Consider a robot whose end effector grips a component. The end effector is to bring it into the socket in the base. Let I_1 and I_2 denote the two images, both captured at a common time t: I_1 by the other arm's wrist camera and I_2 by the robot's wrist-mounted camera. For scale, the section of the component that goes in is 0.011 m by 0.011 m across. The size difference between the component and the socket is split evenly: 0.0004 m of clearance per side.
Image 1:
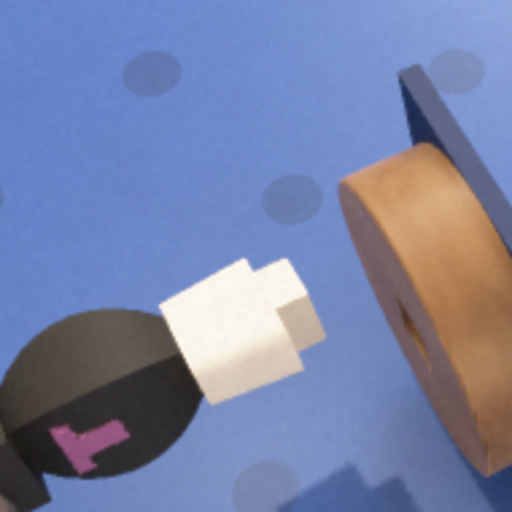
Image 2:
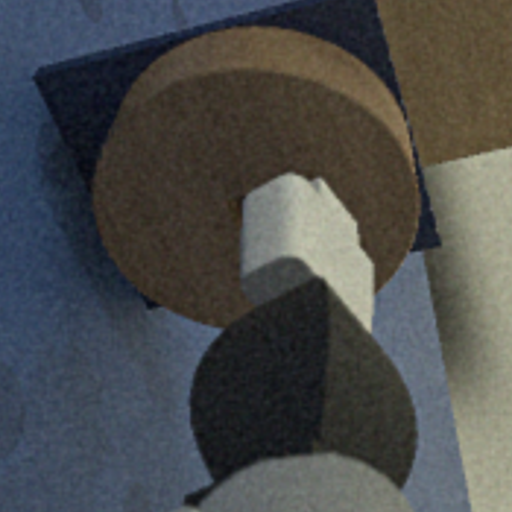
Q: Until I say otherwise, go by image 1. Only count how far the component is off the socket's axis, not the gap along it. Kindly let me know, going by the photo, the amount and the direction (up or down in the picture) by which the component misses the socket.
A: Up, 14.0 mm
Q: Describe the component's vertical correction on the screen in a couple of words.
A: Move it down
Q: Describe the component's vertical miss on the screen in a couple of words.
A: Too far up
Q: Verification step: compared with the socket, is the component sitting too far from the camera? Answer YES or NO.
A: NO
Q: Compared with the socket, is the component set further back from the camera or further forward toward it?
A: Further forward
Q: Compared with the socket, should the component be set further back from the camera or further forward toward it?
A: Further back
